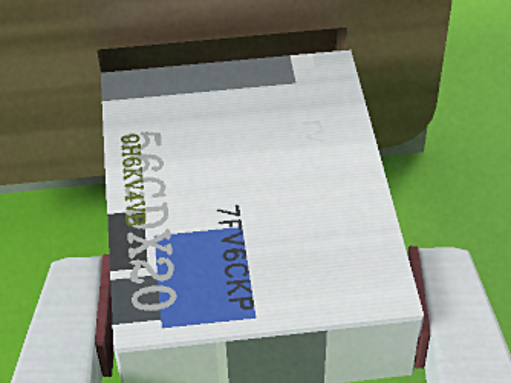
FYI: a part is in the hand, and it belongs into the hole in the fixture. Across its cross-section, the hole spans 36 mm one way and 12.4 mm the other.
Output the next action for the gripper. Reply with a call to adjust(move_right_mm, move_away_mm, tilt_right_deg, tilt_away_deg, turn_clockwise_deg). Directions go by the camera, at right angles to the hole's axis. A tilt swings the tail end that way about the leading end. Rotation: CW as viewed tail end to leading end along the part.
adjust(0.0, 0.0, 0, 0, 0)
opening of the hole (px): (225, 73)
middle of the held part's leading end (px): (228, 92)
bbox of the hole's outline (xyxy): [96, 27, 347, 116]
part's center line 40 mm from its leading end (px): (261, 305)
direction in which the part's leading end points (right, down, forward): [-0.13, -0.79, 0.60]
